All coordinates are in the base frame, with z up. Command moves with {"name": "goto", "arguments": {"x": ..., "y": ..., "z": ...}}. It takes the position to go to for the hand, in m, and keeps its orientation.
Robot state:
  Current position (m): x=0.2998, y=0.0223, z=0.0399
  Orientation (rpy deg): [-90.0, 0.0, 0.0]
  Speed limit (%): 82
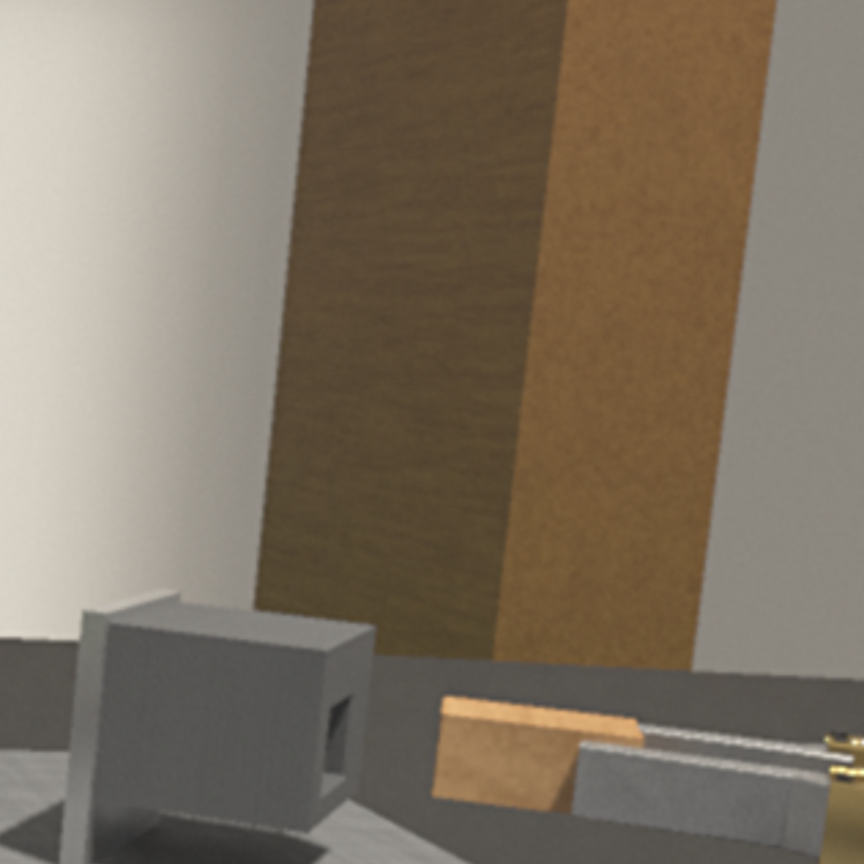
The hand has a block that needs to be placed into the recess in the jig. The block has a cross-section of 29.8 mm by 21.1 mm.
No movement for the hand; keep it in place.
{"name": "goto", "arguments": {"x": 0.2998, "y": 0.0223, "z": 0.0399}}
